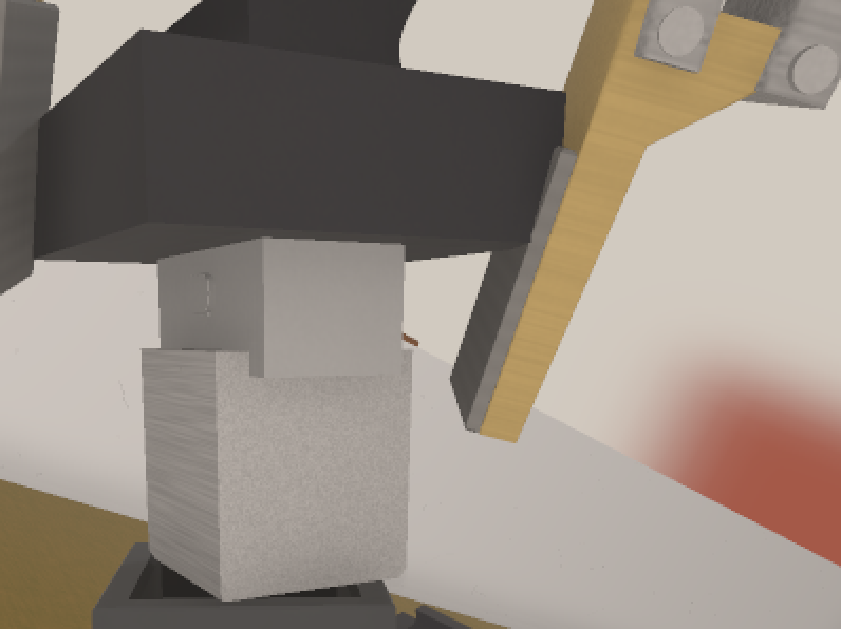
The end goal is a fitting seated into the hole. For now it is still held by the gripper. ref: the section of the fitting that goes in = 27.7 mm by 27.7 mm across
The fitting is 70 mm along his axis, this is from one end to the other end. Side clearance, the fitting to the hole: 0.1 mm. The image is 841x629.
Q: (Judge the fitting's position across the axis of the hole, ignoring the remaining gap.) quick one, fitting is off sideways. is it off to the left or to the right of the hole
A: to the right
